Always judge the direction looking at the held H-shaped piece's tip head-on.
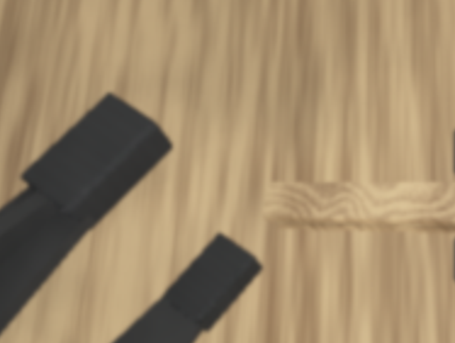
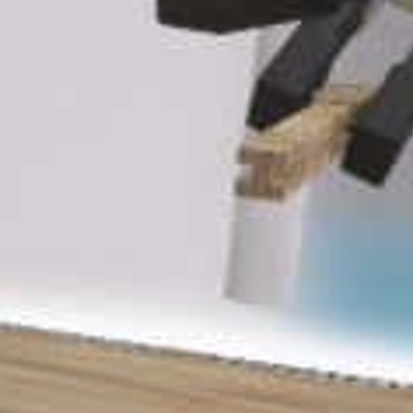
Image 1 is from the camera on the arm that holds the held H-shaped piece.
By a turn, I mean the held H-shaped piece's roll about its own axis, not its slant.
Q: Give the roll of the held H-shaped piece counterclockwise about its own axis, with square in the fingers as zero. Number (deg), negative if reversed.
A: 19

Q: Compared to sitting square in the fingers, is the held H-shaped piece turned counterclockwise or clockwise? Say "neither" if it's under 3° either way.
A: counterclockwise

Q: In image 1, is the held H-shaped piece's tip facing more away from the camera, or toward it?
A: away
